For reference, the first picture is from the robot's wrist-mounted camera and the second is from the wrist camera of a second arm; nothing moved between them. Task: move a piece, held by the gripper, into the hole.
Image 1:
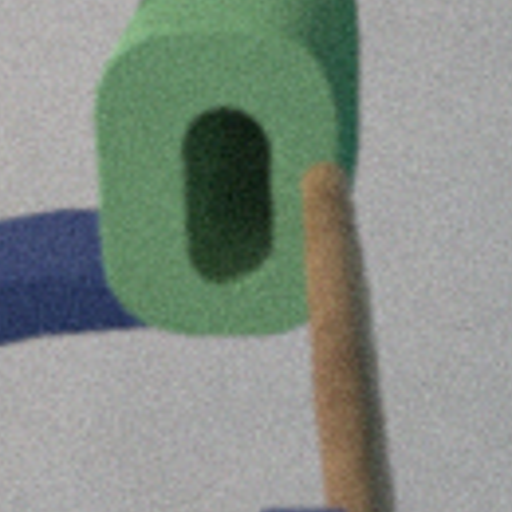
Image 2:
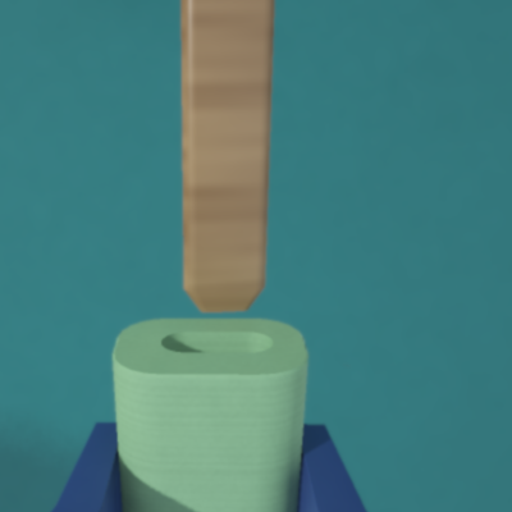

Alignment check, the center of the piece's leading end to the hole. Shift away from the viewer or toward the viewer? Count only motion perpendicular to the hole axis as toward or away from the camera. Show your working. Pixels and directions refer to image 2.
Image 2: leading end at (224, 309), hole at (216, 341)
Image 1: leading end at (334, 218), hole at (228, 199)
Let g be the gap along the axis, d the offset away from image 2's camera, and s the offset to the right in image 2
s ≈ 1.2 mm
In image 2 it looks 5.6 mm out along the axis: 0.92 g + 0.4 d = 5.6
In image 1 it looks 10.0 mm across the axis (right is positive): 0.95 d + 0.3 s = 10.0
Solving: g = 1.7 mm, d = 10.1 mm
So: toward
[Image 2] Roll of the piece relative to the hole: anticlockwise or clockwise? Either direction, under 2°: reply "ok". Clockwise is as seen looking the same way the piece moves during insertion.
anticlockwise
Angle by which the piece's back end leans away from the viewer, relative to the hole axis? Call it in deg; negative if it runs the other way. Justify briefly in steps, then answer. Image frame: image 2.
If it were straight, the piece would be seen about 69° from end-on
It's seen about 74° from end-on
Its back end leans 74 - 69 = 5° away from the viewer, so its leading end points toward the viewer
So: 5
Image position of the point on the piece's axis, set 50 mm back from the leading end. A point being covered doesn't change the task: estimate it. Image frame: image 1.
(355, 455)
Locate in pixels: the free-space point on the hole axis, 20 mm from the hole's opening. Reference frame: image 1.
(204, 277)
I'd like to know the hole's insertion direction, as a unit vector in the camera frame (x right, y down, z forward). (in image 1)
[0.07, -0.40, 0.91]
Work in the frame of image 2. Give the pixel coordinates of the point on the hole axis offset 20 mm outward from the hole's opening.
(217, 219)
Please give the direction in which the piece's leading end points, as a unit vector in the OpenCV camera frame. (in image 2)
[0.02, 0.93, 0.37]
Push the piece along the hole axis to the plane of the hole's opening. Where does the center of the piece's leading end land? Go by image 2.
(224, 318)
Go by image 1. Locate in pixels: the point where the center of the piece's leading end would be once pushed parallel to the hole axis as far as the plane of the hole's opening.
(335, 212)
